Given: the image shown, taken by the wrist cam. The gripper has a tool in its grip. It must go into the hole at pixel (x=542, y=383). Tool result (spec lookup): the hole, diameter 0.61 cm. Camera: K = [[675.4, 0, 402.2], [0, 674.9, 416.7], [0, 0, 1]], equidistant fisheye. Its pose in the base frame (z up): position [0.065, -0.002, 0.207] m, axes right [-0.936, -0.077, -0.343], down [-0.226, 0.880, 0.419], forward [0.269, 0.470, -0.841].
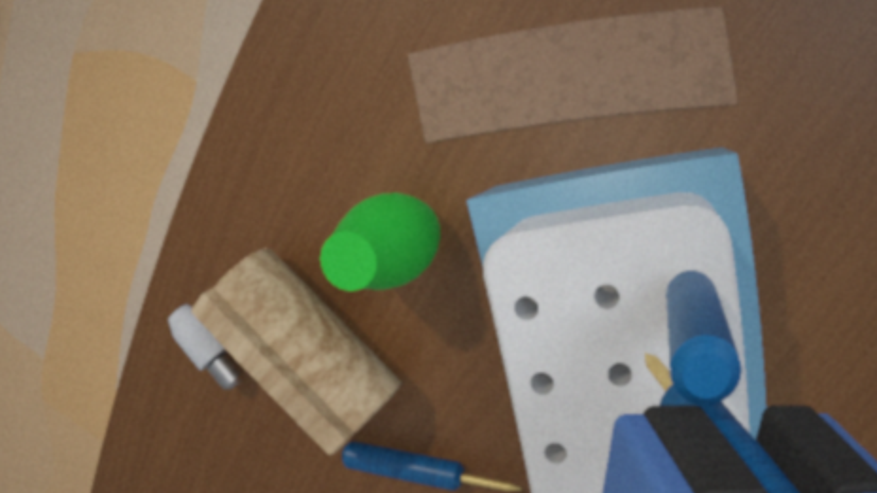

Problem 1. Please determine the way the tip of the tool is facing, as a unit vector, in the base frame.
[0.34, 0.01, -0.94]

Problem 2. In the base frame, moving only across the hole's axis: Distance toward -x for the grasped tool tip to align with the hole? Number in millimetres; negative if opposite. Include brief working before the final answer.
Move to the right ≈ -21.7 mm, along [-1.00, 0.04, 0.00]
Move further from the camera ≈ 16.7 mm, along [0.04, 1.00, 0.00]
x: -21.7 × -1.0 + 16.7 × 0.04 = 22.4 mm
Answer: -22.4

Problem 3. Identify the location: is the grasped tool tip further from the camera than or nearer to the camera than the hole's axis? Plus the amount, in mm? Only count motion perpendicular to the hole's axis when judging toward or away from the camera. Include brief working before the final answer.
Tip at (645, 353), hole at (542, 383)
Gap along the axis ≈ 6.9 mm
Pushed straight in, it lands at (645, 343)
Its miss has a component of 65.5 px nearer to the camera
Scale that way ≈ 3.93 px/mm
Offset = 65.5 / 3.93 = 16.7 mm
Answer: 16.7 mm nearer

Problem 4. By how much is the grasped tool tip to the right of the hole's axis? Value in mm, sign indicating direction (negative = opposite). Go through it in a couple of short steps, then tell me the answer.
Tip at (645, 353), hole at (542, 383)
Gap along the axis ≈ 6.9 mm
Pushed straight in, it lands at (645, 343)
Its miss has a component of 90.7 px to the right
Scale that way ≈ 4.19 px/mm
Offset = 90.7 / 4.19 = 21.6 mm
Answer: 21.6

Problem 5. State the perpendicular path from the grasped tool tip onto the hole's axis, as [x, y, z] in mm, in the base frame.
[22.4, 15.7, 0.0]

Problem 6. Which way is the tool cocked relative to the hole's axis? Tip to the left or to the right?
left

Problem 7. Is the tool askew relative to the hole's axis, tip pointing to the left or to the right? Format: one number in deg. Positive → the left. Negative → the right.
20
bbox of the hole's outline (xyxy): [529, 371, 554, 394]
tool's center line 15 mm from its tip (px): (668, 381)
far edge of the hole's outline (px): (539, 394)
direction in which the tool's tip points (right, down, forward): [0.00, -0.46, 0.89]
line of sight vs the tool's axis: 30 degrees
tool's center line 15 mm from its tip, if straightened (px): (643, 378)
